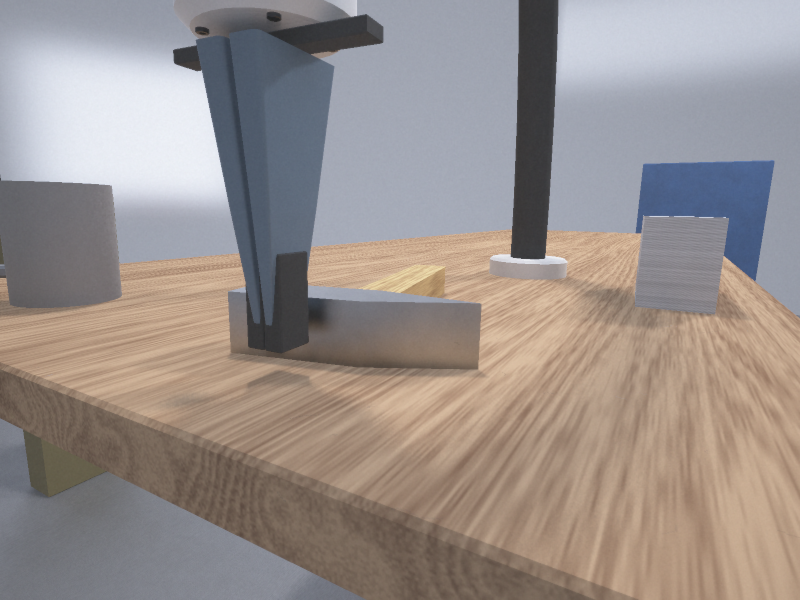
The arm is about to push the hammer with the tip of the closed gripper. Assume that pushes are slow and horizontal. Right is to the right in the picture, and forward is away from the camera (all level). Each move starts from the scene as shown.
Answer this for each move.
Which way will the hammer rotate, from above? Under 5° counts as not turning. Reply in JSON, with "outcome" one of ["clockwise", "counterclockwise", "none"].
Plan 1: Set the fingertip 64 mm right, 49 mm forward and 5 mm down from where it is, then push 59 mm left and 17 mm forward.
{"outcome": "counterclockwise"}
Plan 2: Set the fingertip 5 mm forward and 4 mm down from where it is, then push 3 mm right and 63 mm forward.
{"outcome": "clockwise"}
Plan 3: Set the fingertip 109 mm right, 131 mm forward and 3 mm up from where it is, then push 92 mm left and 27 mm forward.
{"outcome": "counterclockwise"}
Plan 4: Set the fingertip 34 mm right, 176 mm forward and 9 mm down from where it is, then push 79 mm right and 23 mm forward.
{"outcome": "clockwise"}
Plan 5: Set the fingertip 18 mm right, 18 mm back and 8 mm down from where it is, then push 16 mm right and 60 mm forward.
{"outcome": "counterclockwise"}
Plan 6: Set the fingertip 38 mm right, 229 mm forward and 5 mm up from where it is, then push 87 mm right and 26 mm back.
{"outcome": "clockwise"}
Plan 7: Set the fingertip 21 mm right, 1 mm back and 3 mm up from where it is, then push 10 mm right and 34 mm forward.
{"outcome": "counterclockwise"}
